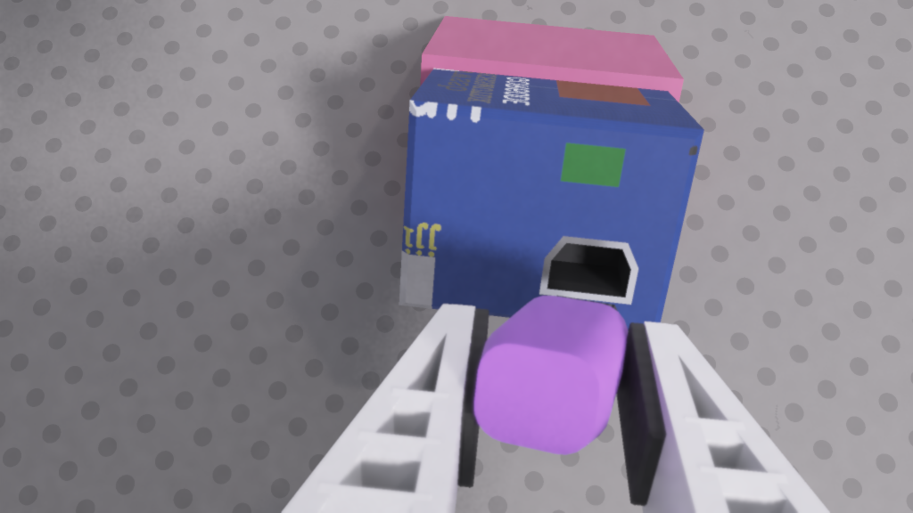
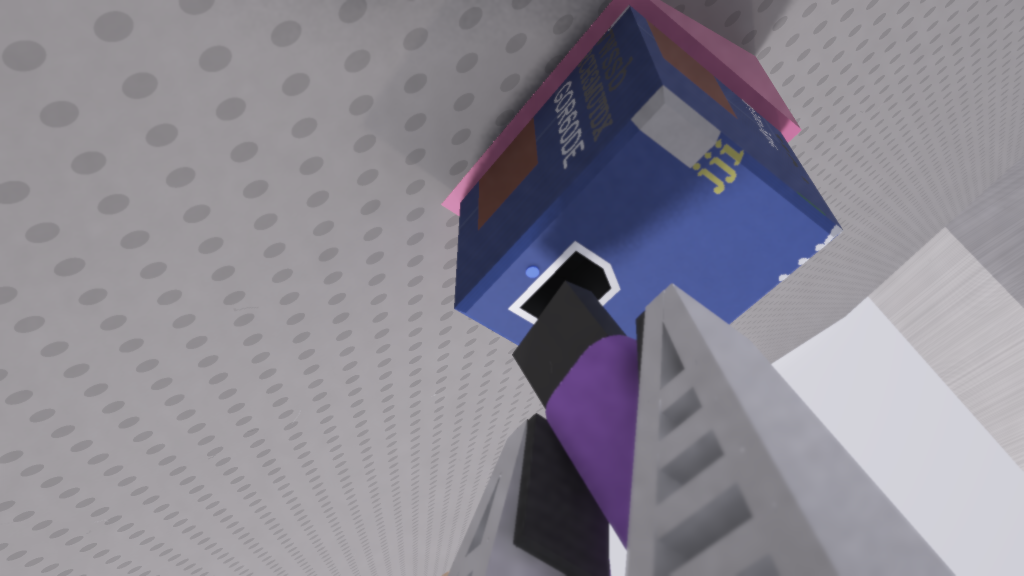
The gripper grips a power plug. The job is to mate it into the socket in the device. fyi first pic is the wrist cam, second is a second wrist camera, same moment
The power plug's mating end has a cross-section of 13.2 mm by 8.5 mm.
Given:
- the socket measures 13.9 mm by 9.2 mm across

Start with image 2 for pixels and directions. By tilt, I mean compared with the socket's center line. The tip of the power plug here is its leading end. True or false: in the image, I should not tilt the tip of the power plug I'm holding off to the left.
True
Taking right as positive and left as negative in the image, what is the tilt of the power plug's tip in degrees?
-21°
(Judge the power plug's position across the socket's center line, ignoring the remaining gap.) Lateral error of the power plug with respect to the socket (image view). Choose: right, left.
Left
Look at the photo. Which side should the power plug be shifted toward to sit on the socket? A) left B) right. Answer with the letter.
B
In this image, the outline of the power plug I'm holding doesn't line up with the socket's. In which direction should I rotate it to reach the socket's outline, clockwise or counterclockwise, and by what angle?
Clockwise, 2°.
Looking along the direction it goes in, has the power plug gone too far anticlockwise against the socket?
Yes
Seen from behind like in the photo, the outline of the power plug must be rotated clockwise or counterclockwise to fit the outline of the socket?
clockwise
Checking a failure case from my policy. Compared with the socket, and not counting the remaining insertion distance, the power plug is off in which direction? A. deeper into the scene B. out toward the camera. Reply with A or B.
B
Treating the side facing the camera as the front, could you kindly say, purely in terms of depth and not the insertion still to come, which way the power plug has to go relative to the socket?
Toward the back
